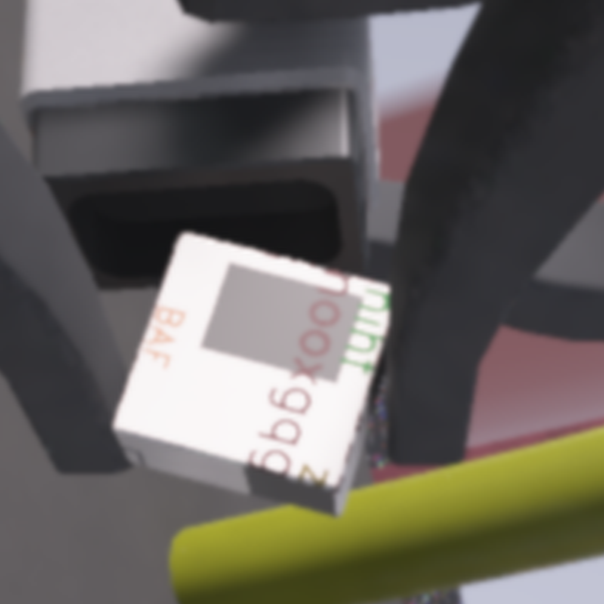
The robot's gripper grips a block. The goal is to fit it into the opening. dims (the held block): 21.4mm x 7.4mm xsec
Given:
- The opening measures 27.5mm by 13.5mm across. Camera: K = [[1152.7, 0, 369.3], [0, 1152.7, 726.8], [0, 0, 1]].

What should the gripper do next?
Swing the block's rear end 17° right and 5° closer to the camera, pivoting on its leading end. Turn it 4° counterclockwise, as seen from its rear end. Move the block 8 mm left and 8 mm farther from the camera. Then guide it straight in.
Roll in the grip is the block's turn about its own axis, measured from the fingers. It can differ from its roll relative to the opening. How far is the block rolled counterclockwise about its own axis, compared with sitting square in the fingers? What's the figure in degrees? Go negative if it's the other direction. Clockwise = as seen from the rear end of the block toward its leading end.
+1
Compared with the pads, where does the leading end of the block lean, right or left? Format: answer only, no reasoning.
Right
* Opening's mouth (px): (208, 231)
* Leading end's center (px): (292, 281)
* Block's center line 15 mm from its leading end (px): (246, 421)
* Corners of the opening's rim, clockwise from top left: (57, 196), (333, 176), (346, 264), (98, 280)
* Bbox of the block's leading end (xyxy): [180, 230, 400, 330]
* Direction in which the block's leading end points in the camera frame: [0.28, -0.94, 0.18]
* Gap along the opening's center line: 11 mm
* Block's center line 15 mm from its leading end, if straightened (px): (294, 422)
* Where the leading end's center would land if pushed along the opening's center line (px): (291, 183)
